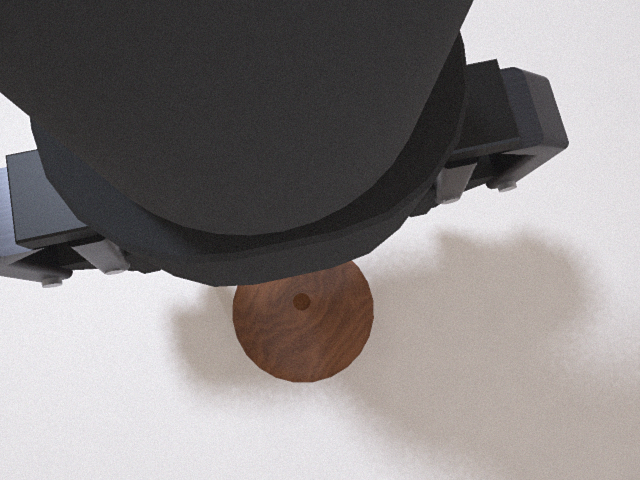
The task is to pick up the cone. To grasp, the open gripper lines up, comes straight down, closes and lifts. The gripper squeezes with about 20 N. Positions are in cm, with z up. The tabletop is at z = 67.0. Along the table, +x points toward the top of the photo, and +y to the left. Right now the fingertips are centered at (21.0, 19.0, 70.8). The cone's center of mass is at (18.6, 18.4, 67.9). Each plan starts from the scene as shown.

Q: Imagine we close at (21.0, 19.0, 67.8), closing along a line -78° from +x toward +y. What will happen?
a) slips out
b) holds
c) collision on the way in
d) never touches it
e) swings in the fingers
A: a

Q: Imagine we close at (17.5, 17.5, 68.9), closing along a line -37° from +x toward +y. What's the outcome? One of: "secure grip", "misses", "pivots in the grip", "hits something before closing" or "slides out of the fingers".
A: slides out of the fingers

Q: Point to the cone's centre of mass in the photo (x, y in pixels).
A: (302, 307)

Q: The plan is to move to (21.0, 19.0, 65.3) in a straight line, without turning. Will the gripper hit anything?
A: Yes

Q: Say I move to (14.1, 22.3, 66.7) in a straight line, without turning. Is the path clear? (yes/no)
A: no

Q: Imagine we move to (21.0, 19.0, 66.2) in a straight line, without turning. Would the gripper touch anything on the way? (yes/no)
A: yes
